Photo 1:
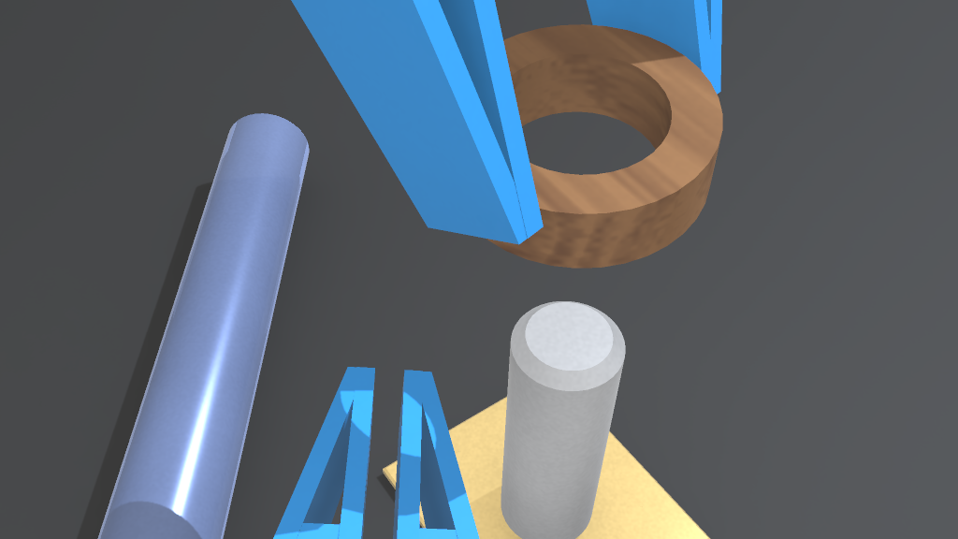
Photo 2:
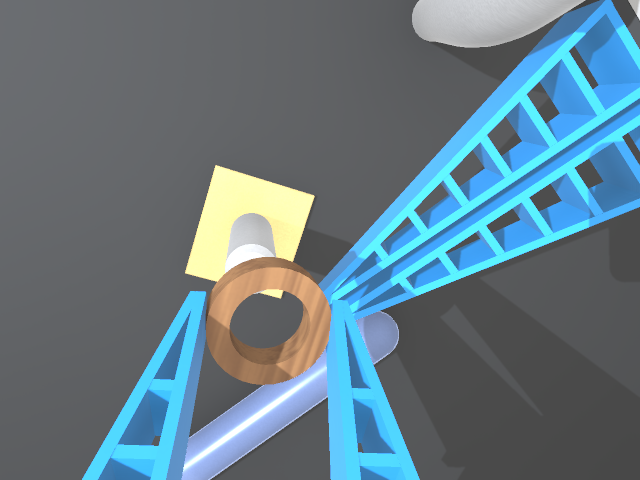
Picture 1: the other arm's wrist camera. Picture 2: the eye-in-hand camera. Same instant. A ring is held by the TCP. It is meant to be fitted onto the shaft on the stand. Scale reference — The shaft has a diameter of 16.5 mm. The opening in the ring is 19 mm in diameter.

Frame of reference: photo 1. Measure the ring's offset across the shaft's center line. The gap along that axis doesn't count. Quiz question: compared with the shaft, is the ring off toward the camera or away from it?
Toward it
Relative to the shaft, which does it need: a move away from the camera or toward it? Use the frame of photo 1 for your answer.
away
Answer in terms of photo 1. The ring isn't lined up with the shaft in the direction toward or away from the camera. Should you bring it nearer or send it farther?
Farther
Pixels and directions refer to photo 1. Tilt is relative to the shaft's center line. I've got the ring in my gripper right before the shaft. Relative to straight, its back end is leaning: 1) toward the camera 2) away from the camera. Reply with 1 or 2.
1
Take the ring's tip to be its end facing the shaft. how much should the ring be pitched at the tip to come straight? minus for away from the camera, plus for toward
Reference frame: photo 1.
+5°
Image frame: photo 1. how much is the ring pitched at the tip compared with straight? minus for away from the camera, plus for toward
-5°
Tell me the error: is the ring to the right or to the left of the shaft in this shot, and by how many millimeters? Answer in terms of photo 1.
To the left, 2 millimeters
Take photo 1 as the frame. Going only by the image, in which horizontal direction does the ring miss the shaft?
Leftward
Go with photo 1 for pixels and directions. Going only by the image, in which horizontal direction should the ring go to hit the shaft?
Rightward
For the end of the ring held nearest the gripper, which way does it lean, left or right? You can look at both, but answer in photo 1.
left
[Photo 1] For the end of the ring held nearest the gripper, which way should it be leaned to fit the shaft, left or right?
right
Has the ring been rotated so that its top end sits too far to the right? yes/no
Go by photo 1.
no
